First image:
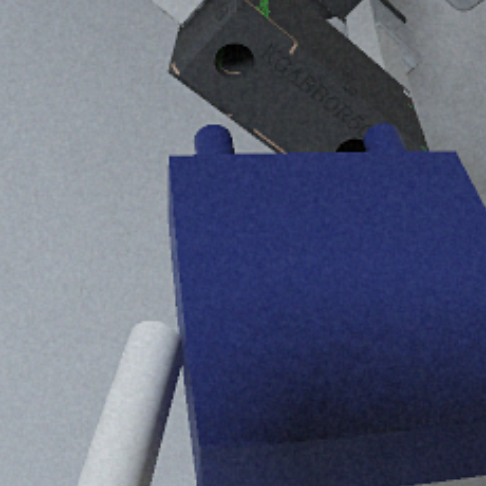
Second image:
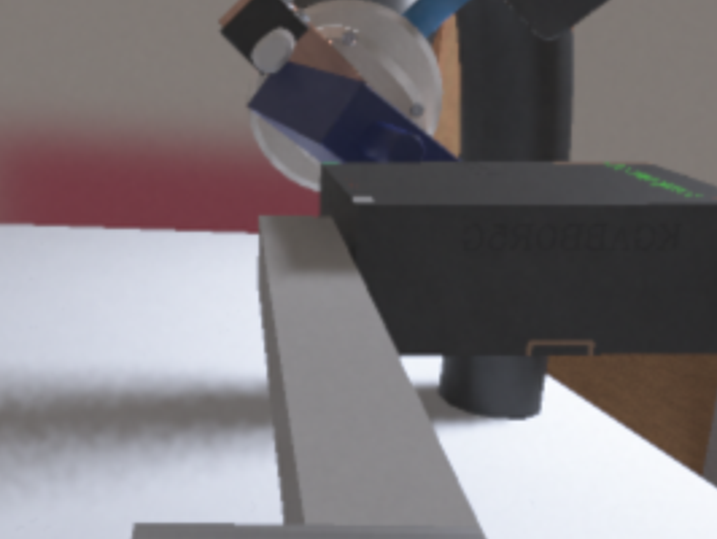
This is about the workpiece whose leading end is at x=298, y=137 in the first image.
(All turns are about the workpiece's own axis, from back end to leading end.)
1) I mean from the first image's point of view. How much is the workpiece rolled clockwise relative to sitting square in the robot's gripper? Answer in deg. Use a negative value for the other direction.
10
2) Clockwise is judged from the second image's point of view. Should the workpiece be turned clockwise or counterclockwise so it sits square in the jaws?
clockwise
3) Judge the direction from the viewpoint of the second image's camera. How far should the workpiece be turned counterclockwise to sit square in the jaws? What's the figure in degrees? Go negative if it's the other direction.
-10
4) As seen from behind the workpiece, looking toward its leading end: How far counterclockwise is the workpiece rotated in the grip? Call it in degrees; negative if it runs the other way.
-10
